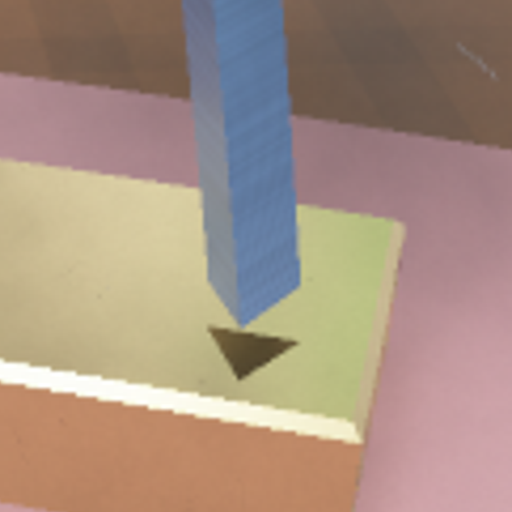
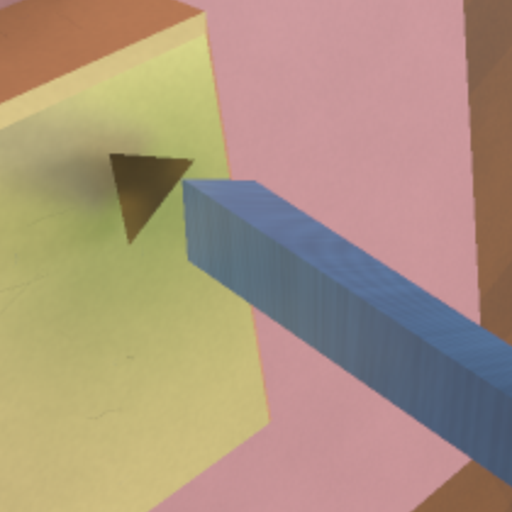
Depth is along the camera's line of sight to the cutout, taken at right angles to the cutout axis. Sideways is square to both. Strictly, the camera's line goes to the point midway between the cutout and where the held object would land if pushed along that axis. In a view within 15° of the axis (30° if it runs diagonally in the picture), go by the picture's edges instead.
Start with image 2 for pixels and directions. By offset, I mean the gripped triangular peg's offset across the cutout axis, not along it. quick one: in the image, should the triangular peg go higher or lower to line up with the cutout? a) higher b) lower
b
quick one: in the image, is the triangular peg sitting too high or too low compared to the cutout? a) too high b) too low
a
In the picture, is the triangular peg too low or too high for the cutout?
It's too high in the picture.
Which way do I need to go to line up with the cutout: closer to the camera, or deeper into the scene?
Closer to the camera.
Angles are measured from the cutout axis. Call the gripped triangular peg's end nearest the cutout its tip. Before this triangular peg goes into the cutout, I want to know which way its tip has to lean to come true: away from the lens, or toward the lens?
Away from the lens
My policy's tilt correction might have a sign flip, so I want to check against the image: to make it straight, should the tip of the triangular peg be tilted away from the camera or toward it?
The tip should be tilted away from the camera.
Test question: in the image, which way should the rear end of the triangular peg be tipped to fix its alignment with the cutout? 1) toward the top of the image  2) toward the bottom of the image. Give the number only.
1
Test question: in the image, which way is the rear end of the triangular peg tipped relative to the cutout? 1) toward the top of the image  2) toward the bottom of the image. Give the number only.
2
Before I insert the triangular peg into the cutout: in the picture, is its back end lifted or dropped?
Dropped
